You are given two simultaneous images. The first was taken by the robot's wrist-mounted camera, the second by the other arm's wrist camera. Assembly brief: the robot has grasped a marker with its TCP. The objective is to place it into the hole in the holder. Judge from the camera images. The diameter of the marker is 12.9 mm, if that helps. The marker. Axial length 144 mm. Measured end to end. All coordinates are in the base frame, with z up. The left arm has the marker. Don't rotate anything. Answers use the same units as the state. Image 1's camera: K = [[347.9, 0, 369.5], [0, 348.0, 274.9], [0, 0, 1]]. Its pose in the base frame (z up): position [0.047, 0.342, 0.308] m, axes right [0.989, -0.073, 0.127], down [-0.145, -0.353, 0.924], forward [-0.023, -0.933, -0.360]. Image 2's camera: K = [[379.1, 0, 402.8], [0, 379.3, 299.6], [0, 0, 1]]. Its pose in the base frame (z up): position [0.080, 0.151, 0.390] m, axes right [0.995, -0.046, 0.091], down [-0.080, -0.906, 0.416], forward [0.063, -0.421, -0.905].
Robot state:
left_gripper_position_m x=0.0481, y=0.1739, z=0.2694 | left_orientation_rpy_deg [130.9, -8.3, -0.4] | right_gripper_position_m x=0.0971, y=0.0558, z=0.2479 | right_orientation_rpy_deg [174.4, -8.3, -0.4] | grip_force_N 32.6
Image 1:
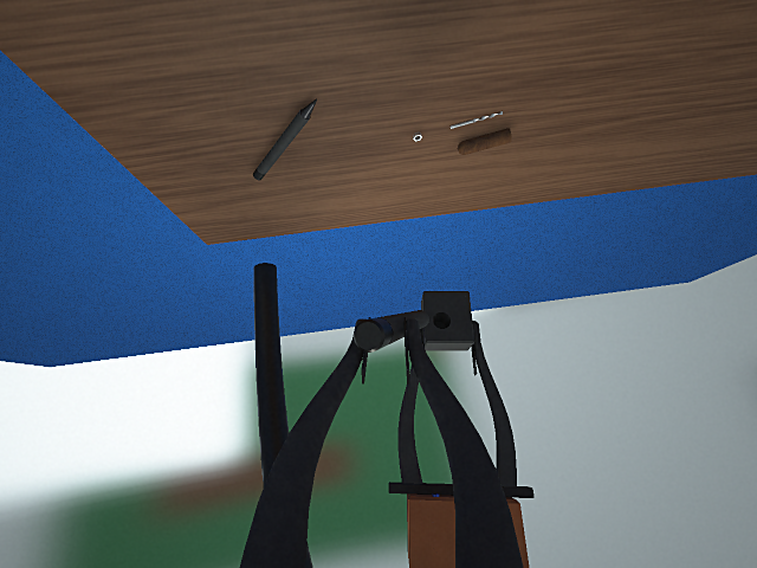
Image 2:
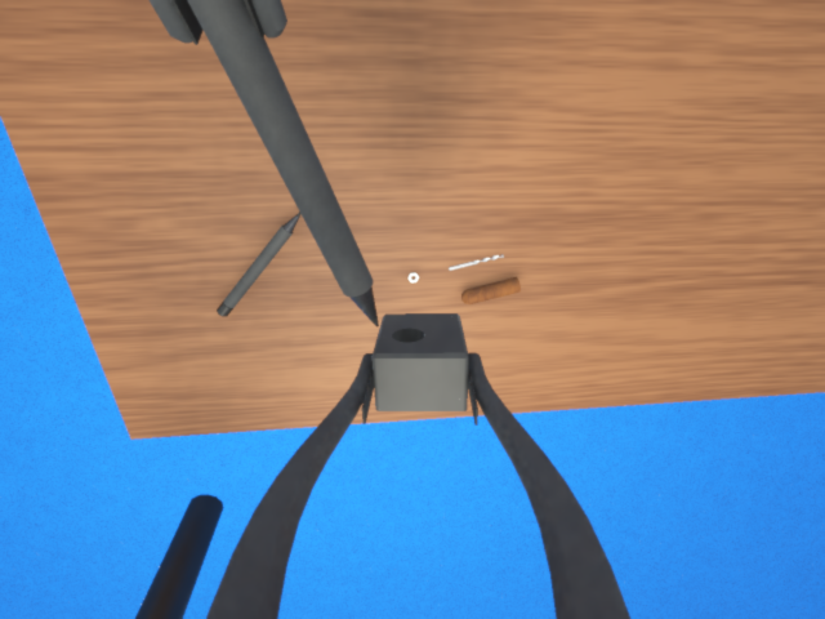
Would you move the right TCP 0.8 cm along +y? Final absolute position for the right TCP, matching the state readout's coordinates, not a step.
x=0.0971, y=0.0638, z=0.2479
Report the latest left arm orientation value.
[130.9, -8.3, -0.4]
